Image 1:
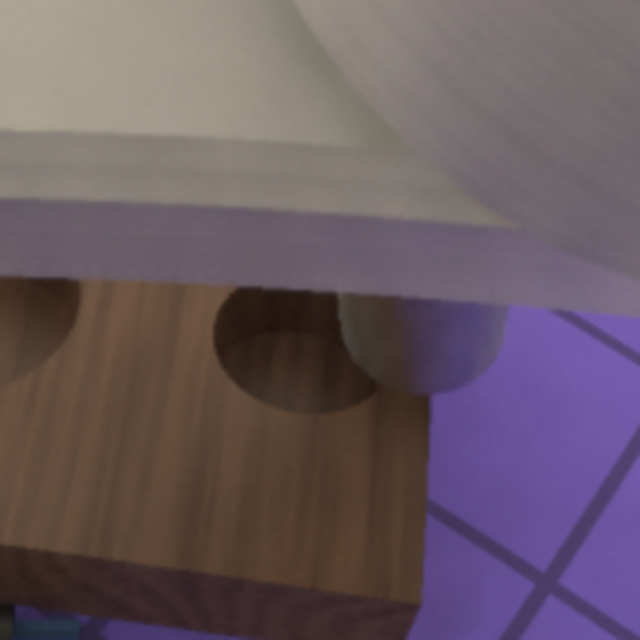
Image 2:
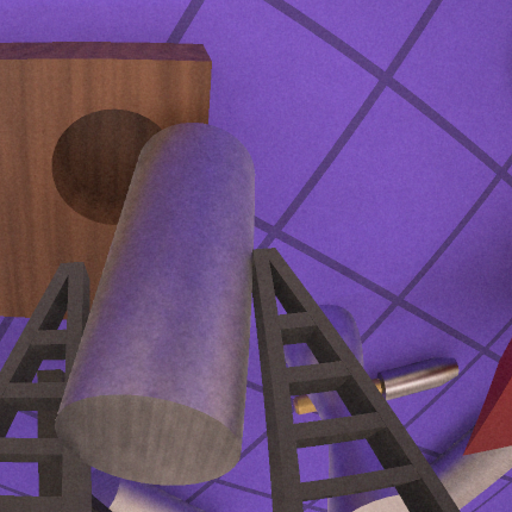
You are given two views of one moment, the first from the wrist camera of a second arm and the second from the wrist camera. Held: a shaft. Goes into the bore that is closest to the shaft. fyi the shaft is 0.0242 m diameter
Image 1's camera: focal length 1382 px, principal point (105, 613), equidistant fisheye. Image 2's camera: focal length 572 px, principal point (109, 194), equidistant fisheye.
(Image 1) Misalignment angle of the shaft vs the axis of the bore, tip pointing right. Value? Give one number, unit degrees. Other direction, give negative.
8
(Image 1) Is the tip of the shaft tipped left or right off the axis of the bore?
right
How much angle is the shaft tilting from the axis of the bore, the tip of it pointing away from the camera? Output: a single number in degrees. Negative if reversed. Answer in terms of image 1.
12
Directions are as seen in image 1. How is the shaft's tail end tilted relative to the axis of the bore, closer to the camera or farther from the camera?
closer
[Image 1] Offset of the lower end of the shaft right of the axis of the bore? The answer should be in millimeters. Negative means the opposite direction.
16.3
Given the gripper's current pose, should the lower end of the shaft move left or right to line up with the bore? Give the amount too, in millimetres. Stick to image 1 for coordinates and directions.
16.3 mm left
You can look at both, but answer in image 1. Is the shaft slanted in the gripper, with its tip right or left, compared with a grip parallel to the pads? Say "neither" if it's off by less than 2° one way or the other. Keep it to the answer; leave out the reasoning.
right
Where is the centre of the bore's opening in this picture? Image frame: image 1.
(304, 339)
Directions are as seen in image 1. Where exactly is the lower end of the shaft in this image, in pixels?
(423, 320)
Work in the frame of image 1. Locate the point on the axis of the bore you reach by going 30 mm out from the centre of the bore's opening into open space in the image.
(331, 199)
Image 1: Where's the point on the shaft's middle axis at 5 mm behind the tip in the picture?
(424, 303)
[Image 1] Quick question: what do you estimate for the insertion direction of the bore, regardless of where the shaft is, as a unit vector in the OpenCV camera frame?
[0.00, 0.45, 0.89]
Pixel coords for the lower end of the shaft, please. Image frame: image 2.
(195, 174)
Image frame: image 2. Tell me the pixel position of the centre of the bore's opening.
(114, 169)
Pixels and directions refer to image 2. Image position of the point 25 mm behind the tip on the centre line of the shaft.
(181, 258)
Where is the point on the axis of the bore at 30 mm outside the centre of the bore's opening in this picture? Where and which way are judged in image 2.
(106, 242)
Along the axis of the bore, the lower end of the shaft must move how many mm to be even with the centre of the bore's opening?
6.0 mm
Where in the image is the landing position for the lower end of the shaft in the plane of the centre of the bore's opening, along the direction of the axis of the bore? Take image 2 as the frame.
(193, 162)
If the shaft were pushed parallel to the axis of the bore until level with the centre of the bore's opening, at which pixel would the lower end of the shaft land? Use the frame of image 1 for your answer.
(415, 346)
